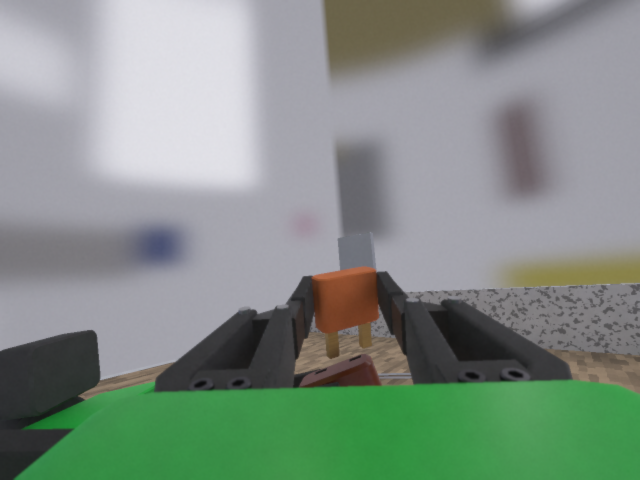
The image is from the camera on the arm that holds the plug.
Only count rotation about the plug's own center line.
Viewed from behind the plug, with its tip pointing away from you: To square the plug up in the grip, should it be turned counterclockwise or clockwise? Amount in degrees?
clockwise, 29.2°
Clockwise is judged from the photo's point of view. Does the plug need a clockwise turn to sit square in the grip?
yes
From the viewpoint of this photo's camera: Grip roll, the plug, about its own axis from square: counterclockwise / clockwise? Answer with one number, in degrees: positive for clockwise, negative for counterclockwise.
-29.2
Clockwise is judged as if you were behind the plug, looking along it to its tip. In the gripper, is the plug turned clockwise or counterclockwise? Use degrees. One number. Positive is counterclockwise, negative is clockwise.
29.2
